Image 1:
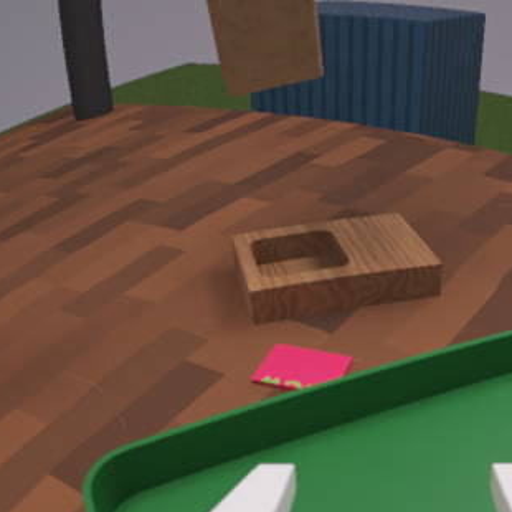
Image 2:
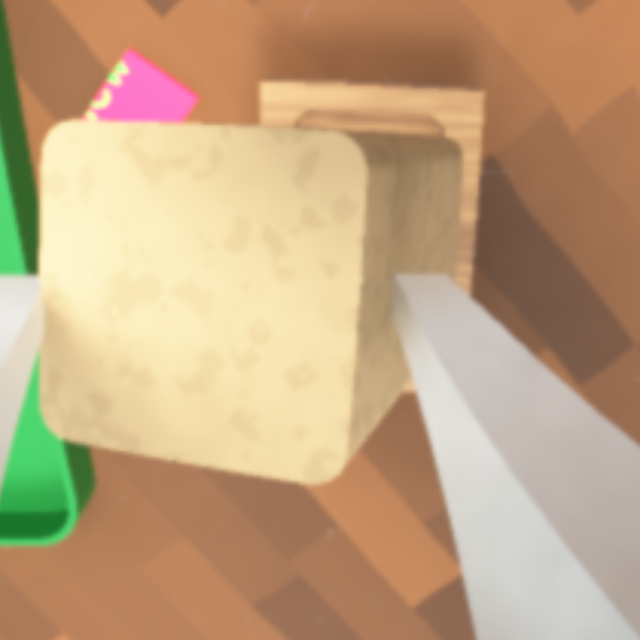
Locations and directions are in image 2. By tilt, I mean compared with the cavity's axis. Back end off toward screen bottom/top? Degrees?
Toward screen top, 8°

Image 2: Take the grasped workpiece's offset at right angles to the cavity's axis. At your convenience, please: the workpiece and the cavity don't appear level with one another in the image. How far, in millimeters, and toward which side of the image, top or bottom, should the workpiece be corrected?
Toward the bottom, 8.1 mm

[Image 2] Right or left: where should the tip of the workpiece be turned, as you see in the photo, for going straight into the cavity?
left
